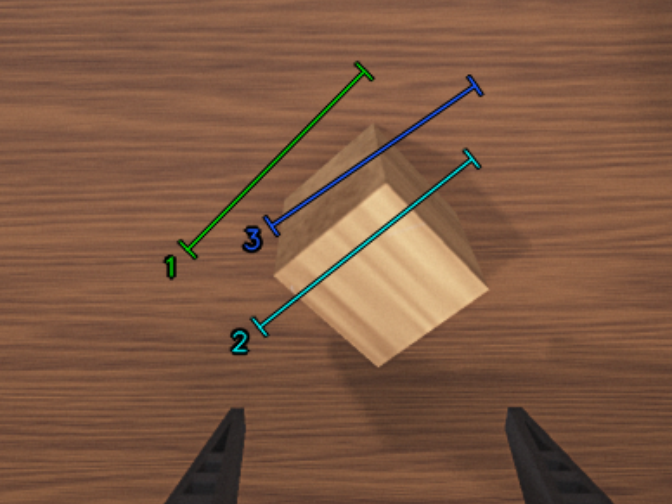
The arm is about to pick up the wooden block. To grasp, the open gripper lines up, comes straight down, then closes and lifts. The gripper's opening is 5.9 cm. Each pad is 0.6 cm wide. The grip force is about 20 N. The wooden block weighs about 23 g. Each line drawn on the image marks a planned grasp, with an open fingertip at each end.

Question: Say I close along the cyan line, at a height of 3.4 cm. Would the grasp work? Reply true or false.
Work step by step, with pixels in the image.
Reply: Open fingertips: (259, 327) and (472, 158)
Way in: clear.
The fingers overlap it by 0.3 cm from their tips.
Width at the pads: 3.0 cm
Once gripped, the pads press on it head-on.
Weight: about 23 g
Center of mass: (375, 239), 0.8 cm horizontally from the middle of where it's gripped
The pads can hold that.
Answer: true
